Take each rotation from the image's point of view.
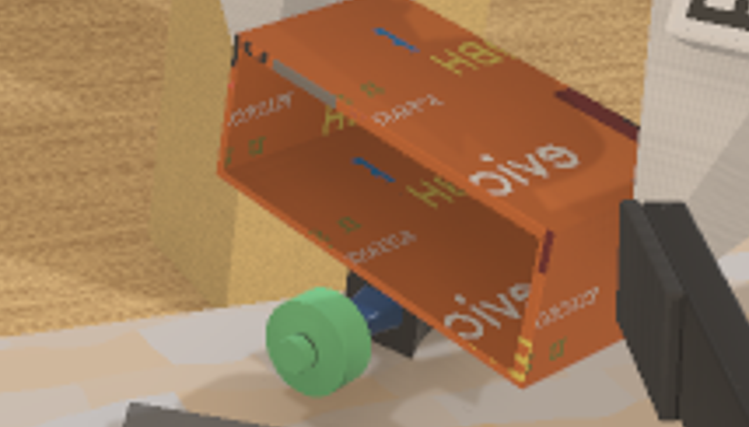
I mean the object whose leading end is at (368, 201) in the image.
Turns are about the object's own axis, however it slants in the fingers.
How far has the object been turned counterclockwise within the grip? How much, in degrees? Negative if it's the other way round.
-15
